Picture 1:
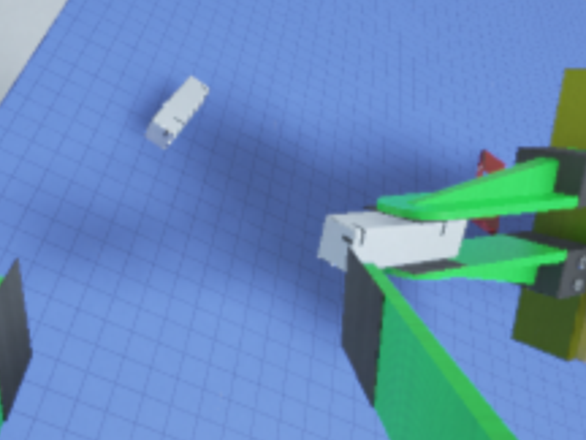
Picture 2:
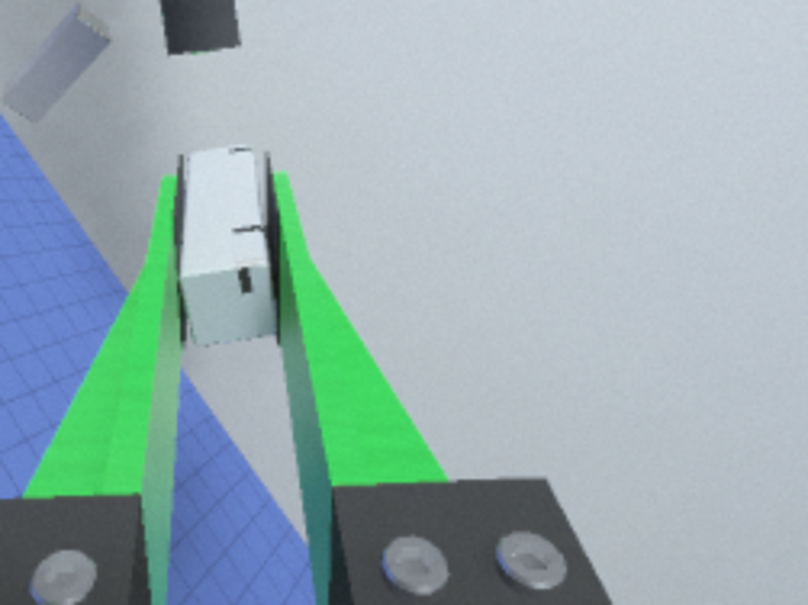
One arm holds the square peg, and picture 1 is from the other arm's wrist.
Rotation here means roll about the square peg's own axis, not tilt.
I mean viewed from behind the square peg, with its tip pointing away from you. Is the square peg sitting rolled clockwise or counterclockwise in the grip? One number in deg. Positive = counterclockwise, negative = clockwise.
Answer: 7.6
